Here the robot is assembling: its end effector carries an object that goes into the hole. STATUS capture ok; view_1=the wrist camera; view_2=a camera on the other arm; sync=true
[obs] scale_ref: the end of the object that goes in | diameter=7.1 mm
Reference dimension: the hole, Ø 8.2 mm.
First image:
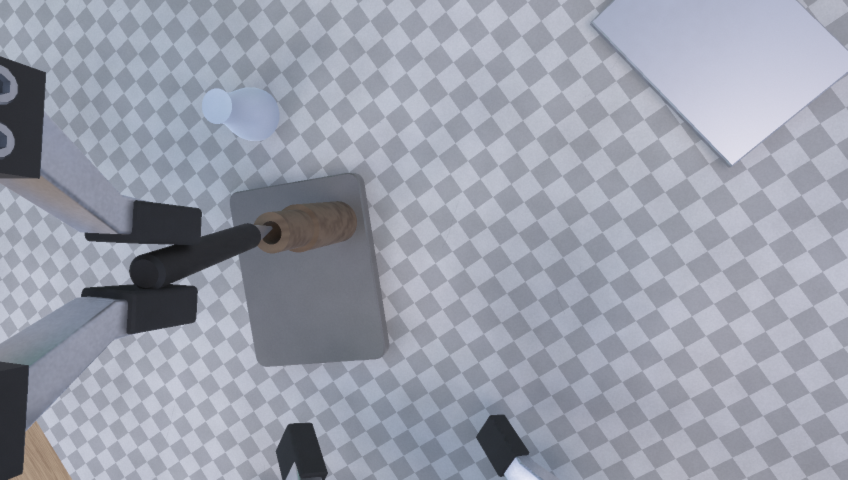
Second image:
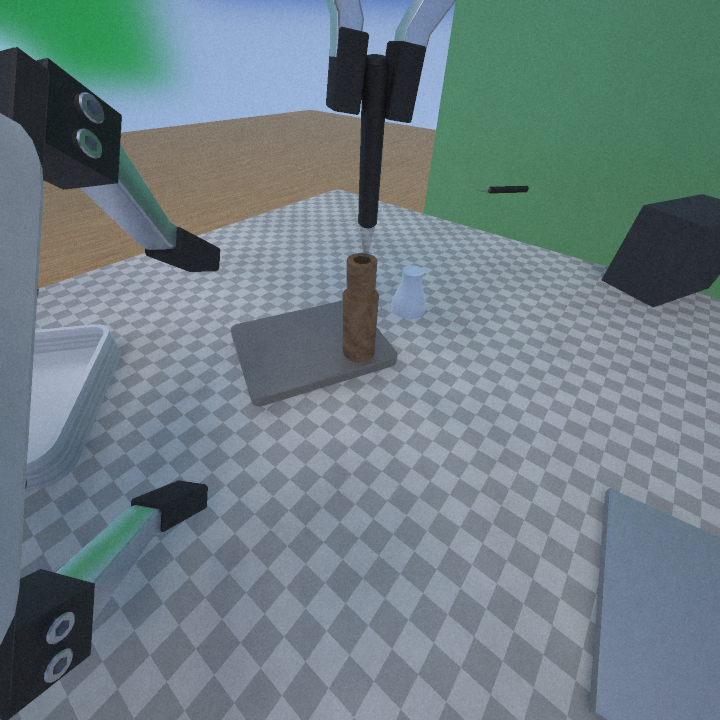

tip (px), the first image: (270, 228)
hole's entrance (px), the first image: (270, 232)
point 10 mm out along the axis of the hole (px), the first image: (254, 235)
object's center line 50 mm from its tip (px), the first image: (198, 254)
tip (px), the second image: (365, 259)
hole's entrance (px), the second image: (362, 259)
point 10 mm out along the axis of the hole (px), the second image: (362, 239)
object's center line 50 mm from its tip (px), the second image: (371, 140)
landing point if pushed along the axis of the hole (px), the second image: (365, 259)
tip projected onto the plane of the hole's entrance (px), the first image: (270, 228)
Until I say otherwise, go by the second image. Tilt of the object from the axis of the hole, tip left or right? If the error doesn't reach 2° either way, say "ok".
ok
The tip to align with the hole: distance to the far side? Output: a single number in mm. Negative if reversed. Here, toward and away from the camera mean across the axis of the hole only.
0
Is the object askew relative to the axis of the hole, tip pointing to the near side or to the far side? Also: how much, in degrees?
far side, 11°
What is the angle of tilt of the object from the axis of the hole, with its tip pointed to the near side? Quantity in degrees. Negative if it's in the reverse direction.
-11
